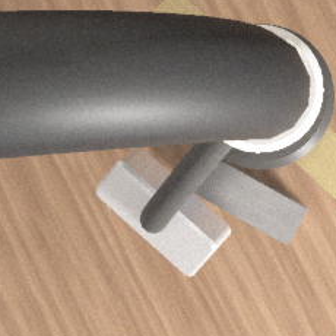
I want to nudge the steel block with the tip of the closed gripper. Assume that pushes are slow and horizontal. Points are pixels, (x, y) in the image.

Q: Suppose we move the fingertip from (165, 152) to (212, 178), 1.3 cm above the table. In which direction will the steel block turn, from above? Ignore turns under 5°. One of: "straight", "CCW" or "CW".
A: straight
